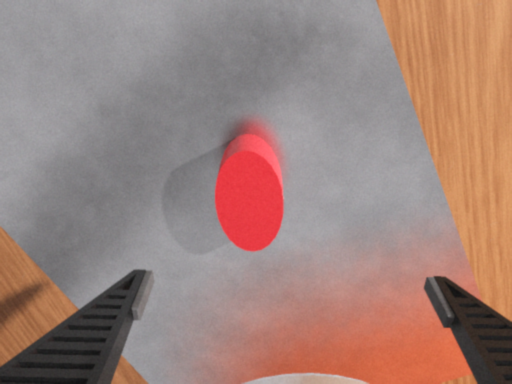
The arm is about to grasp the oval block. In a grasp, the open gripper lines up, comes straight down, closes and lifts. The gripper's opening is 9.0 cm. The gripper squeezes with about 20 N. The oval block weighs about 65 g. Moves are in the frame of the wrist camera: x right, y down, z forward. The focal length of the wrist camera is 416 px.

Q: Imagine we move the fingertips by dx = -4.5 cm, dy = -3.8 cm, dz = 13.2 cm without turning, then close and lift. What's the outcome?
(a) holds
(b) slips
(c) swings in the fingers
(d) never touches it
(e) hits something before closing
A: e

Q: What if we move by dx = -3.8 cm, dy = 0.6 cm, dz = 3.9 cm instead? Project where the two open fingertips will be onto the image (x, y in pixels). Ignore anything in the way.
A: (88, 269) and (298, 274)

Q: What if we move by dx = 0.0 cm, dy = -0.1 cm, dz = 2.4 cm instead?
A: (168, 260) and (399, 265)
